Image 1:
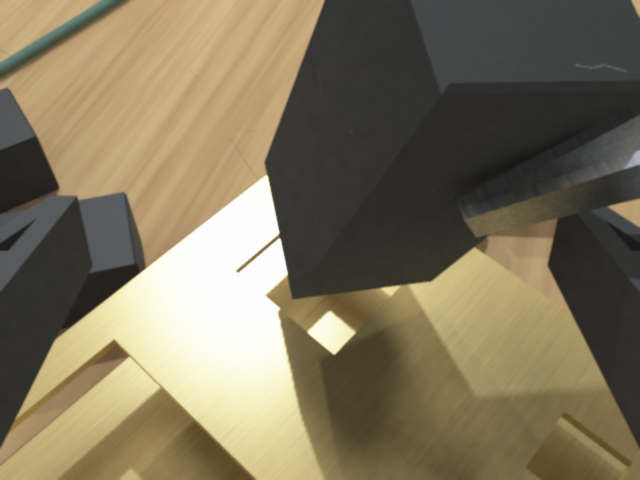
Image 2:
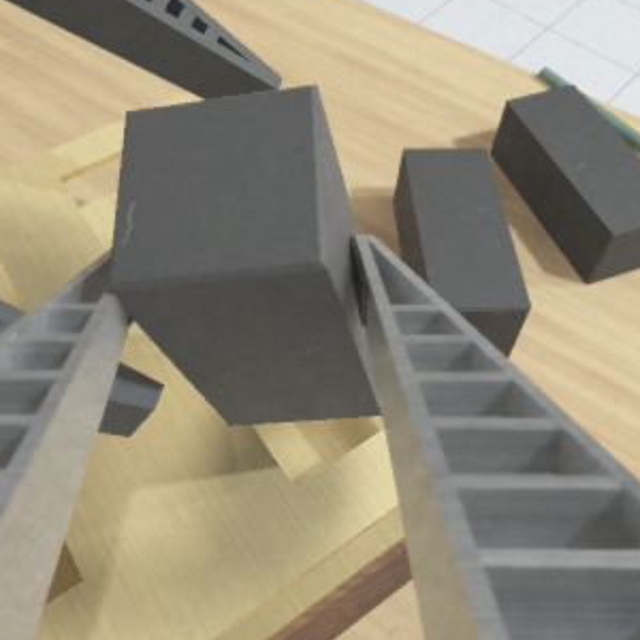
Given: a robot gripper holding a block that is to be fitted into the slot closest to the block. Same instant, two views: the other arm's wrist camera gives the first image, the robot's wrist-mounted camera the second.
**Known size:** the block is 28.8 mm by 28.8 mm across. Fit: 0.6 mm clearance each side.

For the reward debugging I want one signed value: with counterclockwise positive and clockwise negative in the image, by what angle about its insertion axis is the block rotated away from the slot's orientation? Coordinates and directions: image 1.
-34°

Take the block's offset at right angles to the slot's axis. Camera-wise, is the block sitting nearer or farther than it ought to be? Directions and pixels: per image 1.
nearer

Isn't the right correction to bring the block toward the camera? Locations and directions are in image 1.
No

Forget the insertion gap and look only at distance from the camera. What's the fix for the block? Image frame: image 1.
Move it away from the camera.

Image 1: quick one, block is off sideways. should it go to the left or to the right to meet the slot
to the left

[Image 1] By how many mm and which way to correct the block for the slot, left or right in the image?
2.7 mm left

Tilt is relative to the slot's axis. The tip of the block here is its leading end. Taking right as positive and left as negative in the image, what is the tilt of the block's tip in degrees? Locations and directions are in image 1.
-14°

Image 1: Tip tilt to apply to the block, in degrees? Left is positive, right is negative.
-14°

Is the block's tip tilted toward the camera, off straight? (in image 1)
No.
